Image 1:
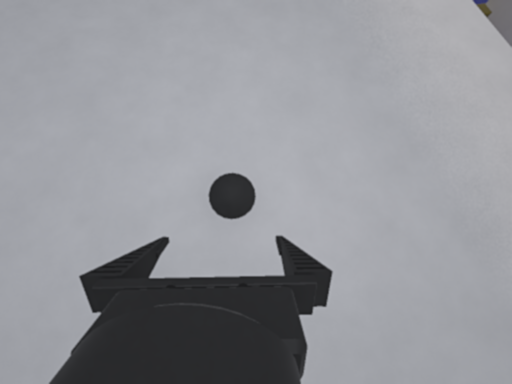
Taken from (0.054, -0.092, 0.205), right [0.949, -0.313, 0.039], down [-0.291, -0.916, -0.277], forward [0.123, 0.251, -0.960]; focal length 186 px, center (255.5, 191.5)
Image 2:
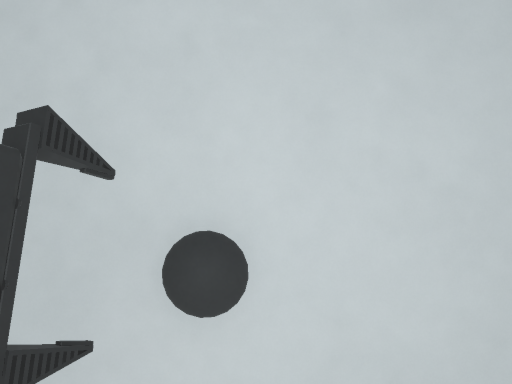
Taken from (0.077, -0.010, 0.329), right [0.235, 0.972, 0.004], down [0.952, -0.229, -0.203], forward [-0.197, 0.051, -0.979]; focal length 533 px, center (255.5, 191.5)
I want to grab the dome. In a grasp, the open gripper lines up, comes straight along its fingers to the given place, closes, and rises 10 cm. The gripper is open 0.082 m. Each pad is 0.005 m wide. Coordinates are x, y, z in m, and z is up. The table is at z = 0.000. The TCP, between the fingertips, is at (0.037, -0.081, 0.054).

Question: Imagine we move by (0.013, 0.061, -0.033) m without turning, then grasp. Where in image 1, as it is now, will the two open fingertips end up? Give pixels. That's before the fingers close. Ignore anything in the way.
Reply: (183, 177) and (263, 177)

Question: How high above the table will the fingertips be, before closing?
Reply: 0.022 m

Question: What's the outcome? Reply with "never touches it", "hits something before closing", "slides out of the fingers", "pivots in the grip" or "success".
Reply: slides out of the fingers
